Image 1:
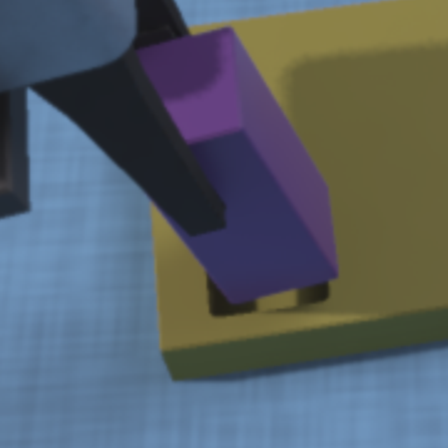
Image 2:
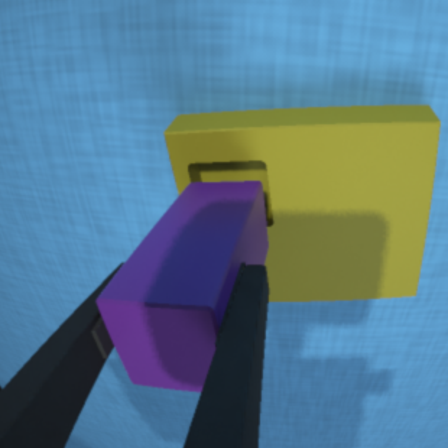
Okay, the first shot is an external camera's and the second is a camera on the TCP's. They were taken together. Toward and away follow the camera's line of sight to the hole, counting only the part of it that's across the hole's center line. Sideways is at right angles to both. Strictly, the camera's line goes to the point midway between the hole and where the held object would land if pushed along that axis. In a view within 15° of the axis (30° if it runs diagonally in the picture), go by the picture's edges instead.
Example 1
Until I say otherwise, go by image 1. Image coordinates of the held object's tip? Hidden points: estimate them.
(280, 244)

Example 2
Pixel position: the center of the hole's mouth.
(265, 258)

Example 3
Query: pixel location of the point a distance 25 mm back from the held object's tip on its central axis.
(238, 183)

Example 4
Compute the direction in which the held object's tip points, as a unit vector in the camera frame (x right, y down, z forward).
[0.17, 0.47, 0.86]

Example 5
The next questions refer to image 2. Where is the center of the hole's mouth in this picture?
(231, 196)

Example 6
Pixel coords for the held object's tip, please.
(229, 216)

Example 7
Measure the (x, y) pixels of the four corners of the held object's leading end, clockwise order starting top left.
(190, 183), (260, 181), (267, 246), (201, 246)

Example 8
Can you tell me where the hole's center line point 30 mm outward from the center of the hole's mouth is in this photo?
(210, 263)

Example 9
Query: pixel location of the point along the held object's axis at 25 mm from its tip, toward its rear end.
(208, 259)

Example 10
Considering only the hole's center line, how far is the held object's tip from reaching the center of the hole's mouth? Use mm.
5.1 mm

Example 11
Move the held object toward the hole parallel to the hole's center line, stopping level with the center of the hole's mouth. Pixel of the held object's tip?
(232, 206)

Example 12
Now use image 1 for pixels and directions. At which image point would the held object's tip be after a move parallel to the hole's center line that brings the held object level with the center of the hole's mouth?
(283, 256)

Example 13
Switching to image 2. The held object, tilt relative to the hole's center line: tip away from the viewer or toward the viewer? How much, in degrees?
away, 10°

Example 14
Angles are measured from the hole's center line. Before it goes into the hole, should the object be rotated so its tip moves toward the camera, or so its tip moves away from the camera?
It should be rotated so its tip moves toward the camera.

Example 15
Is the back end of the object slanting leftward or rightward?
It slants leftward.

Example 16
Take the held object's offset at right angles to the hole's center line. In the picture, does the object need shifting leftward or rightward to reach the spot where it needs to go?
It needs shifting leftward.

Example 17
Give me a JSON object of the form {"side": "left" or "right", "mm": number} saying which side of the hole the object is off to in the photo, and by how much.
{"side": "right", "mm": 1.2}

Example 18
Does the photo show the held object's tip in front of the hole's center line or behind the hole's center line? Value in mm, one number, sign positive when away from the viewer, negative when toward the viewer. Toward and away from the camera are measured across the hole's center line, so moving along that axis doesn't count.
+3.6

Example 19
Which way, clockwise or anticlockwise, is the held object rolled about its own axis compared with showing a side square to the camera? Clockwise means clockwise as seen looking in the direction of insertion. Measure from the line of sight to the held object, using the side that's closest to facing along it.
anticlockwise
